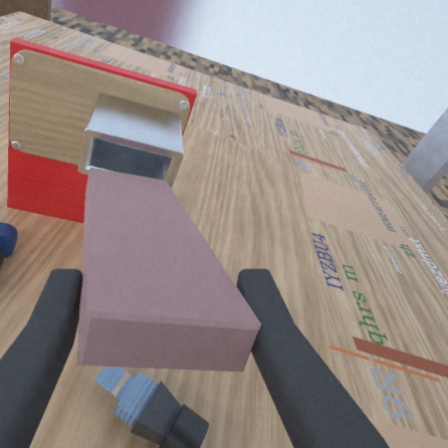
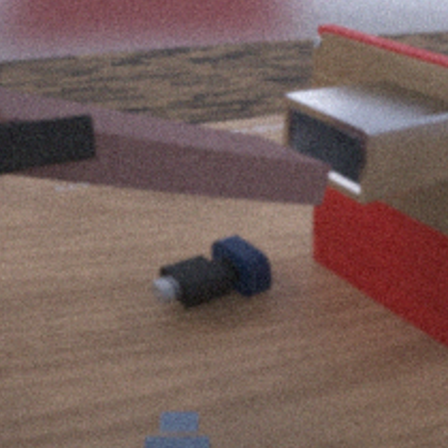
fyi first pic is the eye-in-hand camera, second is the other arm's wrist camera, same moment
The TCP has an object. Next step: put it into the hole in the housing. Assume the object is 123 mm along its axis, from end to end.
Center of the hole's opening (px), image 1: [129, 163]
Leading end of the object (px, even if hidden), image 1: [126, 186]
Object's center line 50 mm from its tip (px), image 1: [136, 222]
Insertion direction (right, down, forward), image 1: [0.01, -0.62, 0.79]
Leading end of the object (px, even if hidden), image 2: [291, 169]
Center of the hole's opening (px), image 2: [321, 147]
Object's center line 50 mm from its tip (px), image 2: [185, 155]
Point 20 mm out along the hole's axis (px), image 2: [278, 156]
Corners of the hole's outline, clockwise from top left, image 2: [290, 110], [358, 141], [356, 187], [289, 151]
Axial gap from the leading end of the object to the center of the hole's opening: 14.3 mm
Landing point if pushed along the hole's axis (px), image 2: [321, 162]
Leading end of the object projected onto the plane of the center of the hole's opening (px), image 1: [128, 172]
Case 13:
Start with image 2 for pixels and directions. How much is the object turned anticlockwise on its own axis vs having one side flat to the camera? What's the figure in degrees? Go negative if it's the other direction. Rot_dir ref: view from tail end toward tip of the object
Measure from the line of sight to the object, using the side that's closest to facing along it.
-12
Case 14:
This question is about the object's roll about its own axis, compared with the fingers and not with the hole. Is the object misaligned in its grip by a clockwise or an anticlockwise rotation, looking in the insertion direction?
Clockwise
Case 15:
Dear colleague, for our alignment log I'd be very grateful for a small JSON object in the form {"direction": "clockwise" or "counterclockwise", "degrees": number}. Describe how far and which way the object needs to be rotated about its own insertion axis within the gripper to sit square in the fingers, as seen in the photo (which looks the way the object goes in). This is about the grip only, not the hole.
{"direction": "counterclockwise", "degrees": 13}
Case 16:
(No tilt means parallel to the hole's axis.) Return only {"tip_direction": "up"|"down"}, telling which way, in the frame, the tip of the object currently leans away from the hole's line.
{"tip_direction": "down"}
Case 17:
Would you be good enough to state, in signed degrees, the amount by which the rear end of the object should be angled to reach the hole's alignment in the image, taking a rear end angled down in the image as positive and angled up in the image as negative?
+15°
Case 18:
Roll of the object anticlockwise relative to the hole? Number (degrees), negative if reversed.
1
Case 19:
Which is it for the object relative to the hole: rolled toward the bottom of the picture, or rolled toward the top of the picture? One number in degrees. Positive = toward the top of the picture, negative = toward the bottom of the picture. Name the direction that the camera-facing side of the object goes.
1
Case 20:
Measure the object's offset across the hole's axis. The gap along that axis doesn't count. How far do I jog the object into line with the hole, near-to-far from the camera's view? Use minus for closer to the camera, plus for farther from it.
-2.3 mm
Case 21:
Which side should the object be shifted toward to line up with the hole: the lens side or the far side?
the lens side
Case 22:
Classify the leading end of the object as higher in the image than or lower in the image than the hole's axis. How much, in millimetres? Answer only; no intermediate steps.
Lower, 6.1 mm
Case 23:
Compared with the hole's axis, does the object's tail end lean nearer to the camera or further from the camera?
Nearer
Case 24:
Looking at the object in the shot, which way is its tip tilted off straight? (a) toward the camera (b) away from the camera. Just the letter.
b
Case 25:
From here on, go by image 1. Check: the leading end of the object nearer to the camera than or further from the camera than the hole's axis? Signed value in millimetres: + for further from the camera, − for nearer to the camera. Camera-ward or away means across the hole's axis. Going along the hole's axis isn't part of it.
6.5
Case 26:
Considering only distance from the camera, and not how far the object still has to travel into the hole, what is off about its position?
It is too far from the camera
